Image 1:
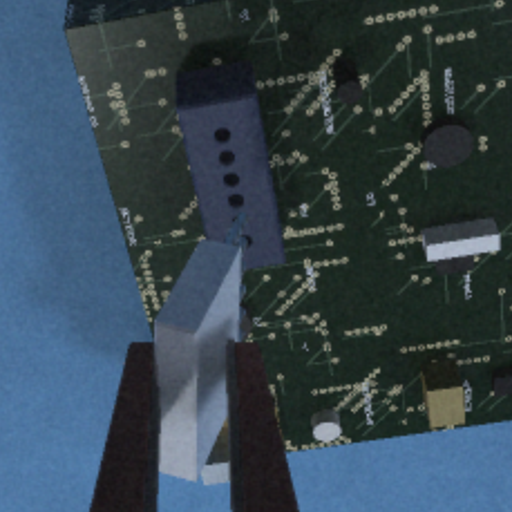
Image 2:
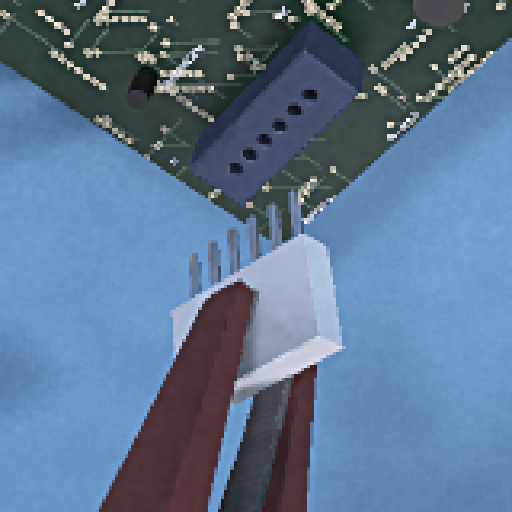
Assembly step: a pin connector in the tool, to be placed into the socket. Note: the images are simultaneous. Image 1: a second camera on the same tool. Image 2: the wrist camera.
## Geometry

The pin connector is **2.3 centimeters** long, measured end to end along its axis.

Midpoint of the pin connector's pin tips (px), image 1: (241, 276)
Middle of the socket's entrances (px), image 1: (233, 190)
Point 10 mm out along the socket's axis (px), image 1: (237, 236)
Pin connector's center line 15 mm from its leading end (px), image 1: (200, 359)
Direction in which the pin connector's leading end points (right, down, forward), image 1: [0.34, -0.58, 0.74]
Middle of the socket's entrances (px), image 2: (271, 133)
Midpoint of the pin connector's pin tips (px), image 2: (242, 225)
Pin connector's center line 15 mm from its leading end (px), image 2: (252, 325)
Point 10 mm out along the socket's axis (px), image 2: (261, 174)
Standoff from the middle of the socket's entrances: 20 mm
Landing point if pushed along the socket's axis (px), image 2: (264, 139)
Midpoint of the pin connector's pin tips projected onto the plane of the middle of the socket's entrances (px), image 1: (233, 181)

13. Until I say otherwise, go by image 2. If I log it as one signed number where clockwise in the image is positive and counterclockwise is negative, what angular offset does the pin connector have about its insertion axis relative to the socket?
11°

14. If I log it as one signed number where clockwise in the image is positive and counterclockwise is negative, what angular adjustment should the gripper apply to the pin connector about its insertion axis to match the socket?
-11°

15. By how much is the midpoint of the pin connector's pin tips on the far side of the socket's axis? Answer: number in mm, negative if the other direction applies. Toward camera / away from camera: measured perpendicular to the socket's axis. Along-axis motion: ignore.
1

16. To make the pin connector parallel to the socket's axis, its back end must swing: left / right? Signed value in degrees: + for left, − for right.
16

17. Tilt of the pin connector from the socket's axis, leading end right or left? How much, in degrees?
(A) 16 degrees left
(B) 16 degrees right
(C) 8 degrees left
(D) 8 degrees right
A

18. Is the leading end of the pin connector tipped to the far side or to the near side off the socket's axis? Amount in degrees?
13 degrees to the near side

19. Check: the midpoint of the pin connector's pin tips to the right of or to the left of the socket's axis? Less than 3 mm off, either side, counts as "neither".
neither

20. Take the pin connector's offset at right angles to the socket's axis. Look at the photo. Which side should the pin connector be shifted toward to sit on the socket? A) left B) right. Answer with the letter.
B

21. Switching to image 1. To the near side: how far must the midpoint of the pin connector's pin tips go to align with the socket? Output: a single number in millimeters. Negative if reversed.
-2

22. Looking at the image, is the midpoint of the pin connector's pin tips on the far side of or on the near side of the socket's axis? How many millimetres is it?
2 mm to the near side
